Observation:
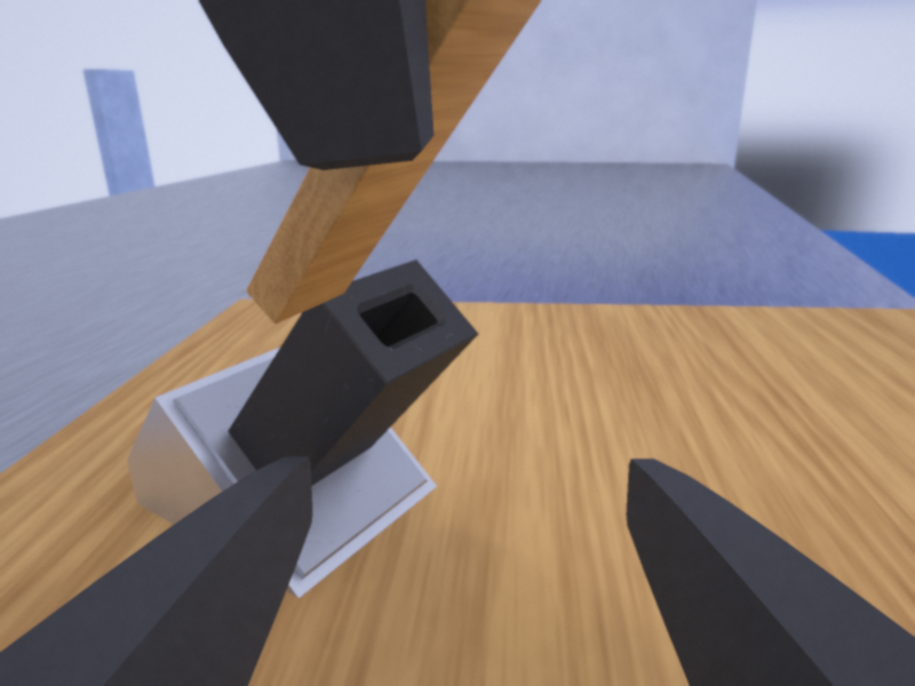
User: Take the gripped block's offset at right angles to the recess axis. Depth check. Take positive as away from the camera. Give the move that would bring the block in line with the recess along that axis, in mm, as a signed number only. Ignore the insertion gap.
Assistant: +25.1

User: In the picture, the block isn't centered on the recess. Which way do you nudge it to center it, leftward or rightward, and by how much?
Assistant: Rightward, 18.8 mm

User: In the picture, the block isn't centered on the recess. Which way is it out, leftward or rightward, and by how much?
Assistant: Leftward, 18.8 mm

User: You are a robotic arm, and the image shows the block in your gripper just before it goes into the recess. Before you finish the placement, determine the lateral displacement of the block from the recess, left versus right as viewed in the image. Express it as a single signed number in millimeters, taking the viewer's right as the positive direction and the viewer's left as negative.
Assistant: -18.8 mm

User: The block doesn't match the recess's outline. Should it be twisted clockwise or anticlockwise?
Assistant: clockwise

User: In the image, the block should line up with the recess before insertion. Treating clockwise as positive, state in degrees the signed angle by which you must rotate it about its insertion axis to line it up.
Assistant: +4°

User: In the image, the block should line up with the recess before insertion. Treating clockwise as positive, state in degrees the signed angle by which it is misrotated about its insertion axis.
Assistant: -4°

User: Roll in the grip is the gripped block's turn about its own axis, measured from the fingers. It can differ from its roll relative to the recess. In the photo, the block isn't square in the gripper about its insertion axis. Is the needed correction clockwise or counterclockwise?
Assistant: Counterclockwise

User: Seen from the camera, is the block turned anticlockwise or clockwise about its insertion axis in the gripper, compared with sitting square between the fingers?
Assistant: Clockwise

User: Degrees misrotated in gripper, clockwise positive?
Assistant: +21°
